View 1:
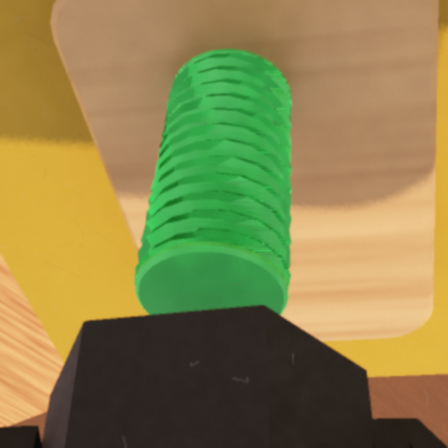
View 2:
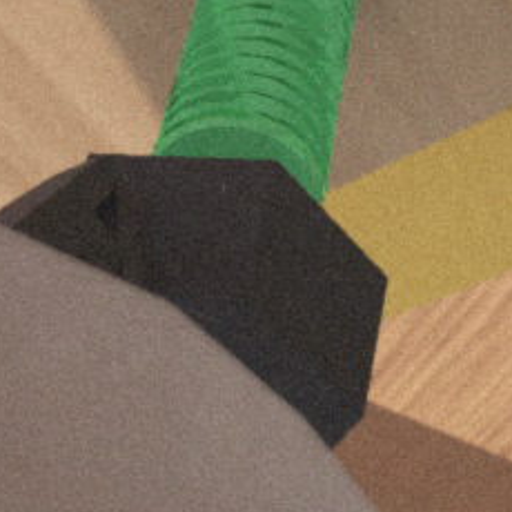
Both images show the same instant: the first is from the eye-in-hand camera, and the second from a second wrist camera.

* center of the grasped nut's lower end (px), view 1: (205, 379)
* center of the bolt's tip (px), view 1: (211, 298)
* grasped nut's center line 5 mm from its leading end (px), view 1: (203, 433)
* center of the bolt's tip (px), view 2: (234, 192)
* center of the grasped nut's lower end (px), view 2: (210, 264)
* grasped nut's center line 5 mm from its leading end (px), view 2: (196, 311)
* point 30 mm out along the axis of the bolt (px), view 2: (169, 472)
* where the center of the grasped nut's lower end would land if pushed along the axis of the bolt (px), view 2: (226, 195)
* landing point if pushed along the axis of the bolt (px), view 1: (212, 303)

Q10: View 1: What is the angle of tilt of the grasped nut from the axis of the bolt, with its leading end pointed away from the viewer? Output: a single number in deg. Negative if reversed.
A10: -4.9

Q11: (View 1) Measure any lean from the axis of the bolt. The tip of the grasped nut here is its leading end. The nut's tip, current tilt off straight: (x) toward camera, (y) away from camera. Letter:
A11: x

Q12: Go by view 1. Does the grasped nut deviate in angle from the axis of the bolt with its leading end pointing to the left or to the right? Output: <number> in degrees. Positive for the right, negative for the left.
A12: -3.6

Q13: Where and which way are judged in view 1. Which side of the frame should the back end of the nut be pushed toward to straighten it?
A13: Left

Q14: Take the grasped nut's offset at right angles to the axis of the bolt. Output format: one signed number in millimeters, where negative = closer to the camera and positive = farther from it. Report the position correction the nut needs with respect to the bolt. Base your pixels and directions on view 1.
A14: -0.8

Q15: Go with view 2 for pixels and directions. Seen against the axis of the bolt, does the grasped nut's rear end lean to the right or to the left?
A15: left

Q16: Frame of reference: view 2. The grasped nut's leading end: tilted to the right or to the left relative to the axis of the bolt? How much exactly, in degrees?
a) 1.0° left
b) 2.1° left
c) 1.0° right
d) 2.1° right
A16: d
